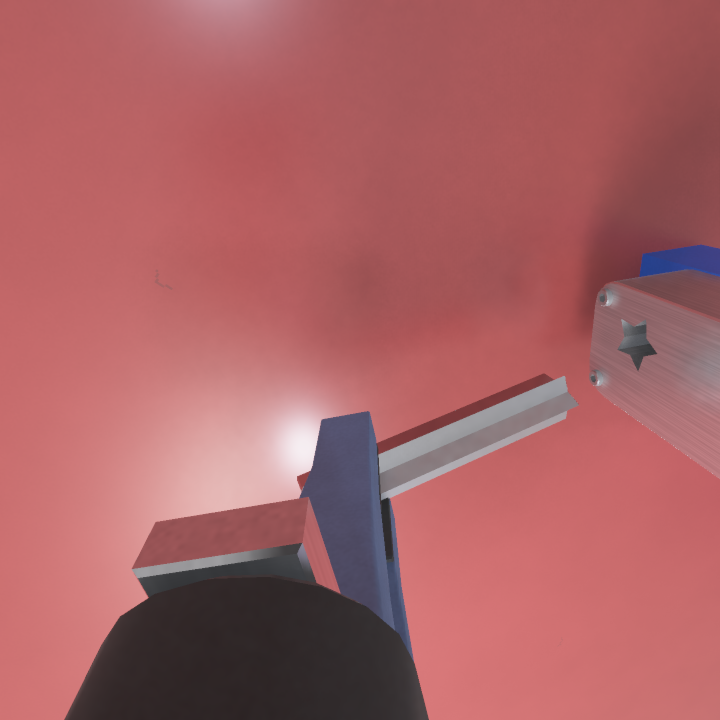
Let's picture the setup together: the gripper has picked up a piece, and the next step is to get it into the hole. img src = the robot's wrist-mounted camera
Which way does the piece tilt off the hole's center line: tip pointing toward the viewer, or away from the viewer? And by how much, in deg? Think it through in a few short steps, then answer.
If it were straight, the piece would be seen about 61° from end-on
It's seen about 56° from end-on
Its tail end leans 61 - 56 = 5° toward the viewer, so its tip points away from the viewer
Answer: 5° away

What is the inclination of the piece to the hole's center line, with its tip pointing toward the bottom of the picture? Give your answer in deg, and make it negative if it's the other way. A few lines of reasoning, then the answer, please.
Tip at (560, 393)
50 mm back along its center line: (407, 460)
If it were straight, that would be at (393, 426)
The difference has a component of 34.6 px toward the bottom of the picture
At about 3.77 px/mm, that's 34.6 / 3.77 = 9.2 mm
Its tail end leans asin(9.2 / 50) = 11° that way, so its tip points toward the top of the picture
Answer: -11

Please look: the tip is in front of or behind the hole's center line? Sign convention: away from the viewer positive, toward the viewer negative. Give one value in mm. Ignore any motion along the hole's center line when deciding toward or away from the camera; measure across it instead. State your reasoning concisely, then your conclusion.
Tip at (560, 393), hole at (635, 342)
Gap along the axis ≈ 22.3 mm
Pushed straight in, it lands at (630, 380)
Its miss has a component of 14.4 px away from the viewer
Scale that way ≈ 2.34 px/mm
Offset = 14.4 / 2.34 = 6.2 mm
Answer: 6.2

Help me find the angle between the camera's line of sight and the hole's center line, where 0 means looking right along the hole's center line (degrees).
53

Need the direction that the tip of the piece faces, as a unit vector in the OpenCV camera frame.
[0.91, -0.33, 0.25]
